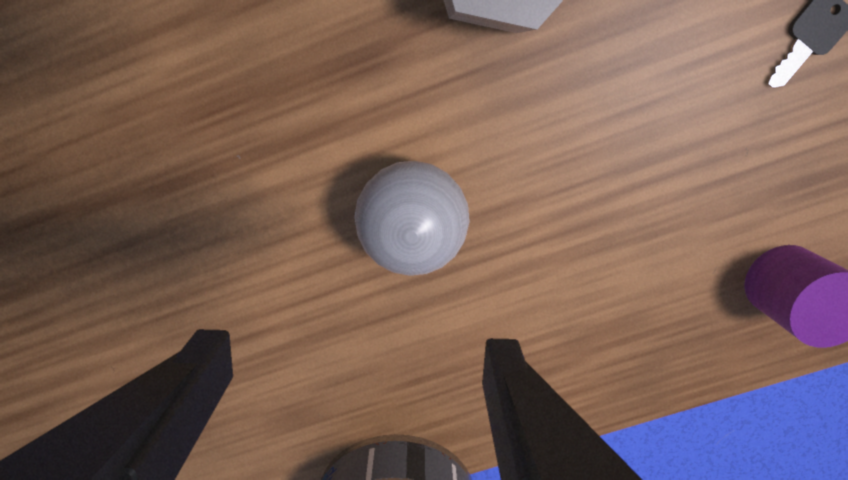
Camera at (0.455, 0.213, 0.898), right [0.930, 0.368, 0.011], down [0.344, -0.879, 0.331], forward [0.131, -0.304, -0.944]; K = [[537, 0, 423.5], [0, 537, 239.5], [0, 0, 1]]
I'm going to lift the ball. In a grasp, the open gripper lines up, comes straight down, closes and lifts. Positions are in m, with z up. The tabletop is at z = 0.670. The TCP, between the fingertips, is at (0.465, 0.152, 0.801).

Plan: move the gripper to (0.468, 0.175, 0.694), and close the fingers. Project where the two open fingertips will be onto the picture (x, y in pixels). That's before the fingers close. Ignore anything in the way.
(347, 160) and (483, 165)

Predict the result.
It slips out as the fingers close.

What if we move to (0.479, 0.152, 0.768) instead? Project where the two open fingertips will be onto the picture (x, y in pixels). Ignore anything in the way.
(322, 304) and (515, 310)
